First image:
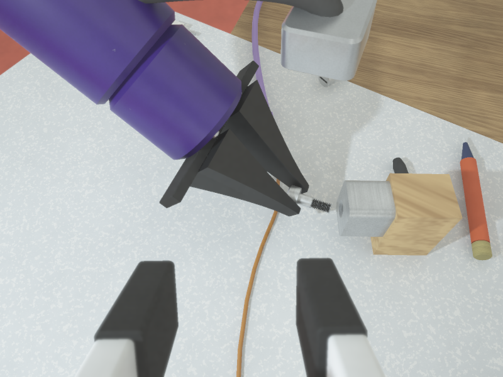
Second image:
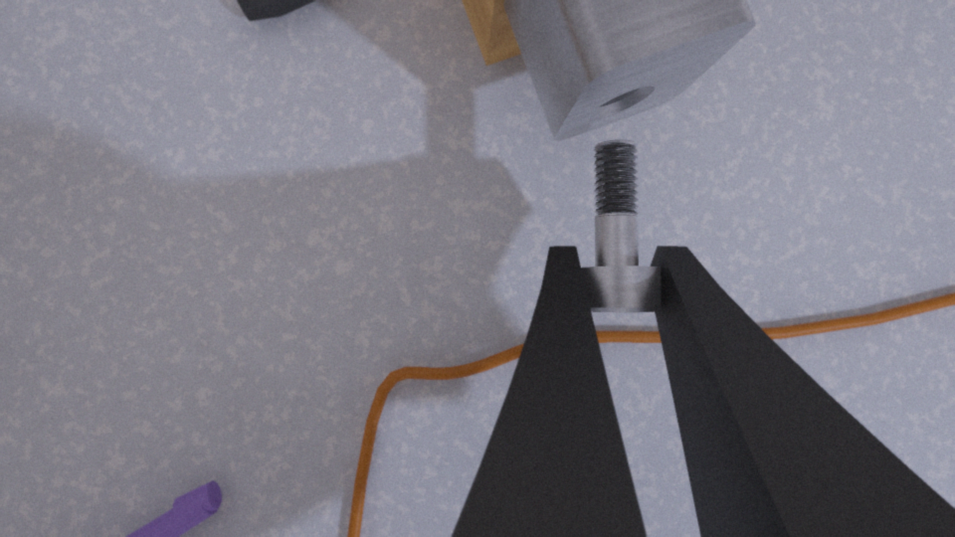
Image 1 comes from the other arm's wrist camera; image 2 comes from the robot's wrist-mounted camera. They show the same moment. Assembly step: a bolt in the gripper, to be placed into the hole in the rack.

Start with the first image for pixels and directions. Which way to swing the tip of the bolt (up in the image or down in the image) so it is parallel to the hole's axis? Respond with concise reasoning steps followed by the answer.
Tip at (330, 208)
20 mm back along its center line: (302, 199)
If it were straight, that would be at (300, 208)
The difference has a component of 8.7 px up in the image
At about 1.47 px/mm, that's 8.7 / 1.47 = 5.9 mm
Its back end leans asin(5.9 / 20) = 17° that way, so its tip points down in the image
Answer: up
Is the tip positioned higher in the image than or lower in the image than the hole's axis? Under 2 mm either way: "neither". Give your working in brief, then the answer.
Tip at (330, 208), hole at (340, 208)
Gap along the axis ≈ 6.0 mm
Pushed straight in, it lands at (339, 208)
Its miss has a component of 0.1 px down in the image
Scale that way ≈ 1.49 px/mm
Offset = 0.1 / 1.49 = 0.1 mm
Answer: neither
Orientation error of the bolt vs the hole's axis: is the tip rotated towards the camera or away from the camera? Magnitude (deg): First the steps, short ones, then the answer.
If it were straight, the bolt would be seen about 79° from end-on
It's seen about 90° from end-on
Its back end leans 90 - 79 = 11° away from the camera, so its tip points towards the camera
Answer: 11° towards
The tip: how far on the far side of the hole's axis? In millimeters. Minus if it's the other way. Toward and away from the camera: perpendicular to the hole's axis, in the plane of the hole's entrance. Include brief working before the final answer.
The first image: tip at (330, 208), hole at (340, 208)
The second image: tip at (615, 145), hole at (621, 103)
Let g be the gap along the axis, d the offset away from the first image's camera, and s the offset downward in the first image
s ≈ 0.1 mm
In the first image it looks 6.8 mm out along the axis: 0.98 g + 0.21 d = 6.8
In the second image it looks -3.5 mm across the axis (right is positive): -0.79 d + 0.61 s = -3.5
Solving: g = 6.0 mm, d = 4.5 mm
Answer: 4.5
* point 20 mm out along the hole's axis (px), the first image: (310, 208)
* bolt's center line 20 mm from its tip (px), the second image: (616, 253)
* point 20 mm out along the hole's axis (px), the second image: (661, 208)
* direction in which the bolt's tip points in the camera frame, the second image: [0.00, -1.00, 0.04]
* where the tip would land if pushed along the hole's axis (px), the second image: (603, 115)
